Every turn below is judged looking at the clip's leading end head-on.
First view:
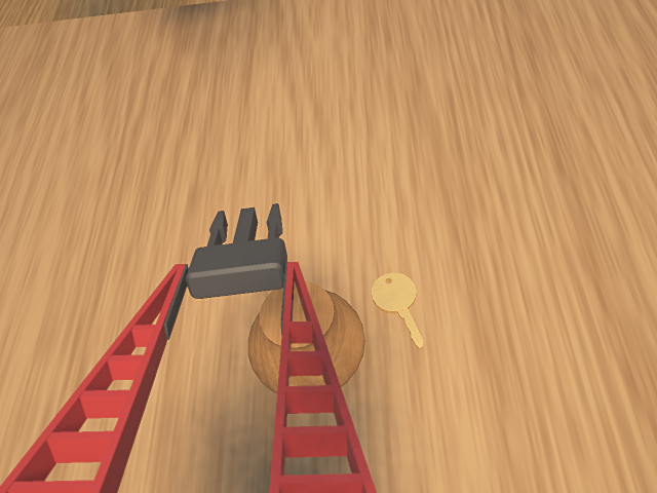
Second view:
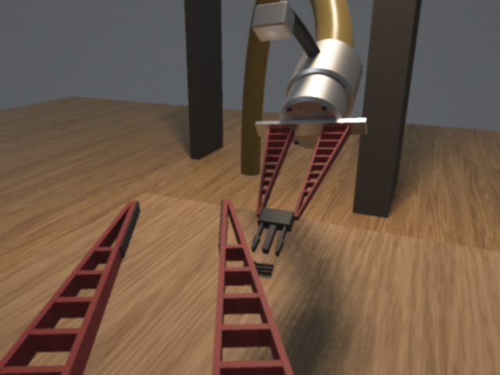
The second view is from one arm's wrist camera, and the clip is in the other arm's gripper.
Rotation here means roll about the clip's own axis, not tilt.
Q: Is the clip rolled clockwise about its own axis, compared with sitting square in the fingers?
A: Yes
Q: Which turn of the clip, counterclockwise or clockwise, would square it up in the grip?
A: Counterclockwise
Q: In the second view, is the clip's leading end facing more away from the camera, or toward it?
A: Toward
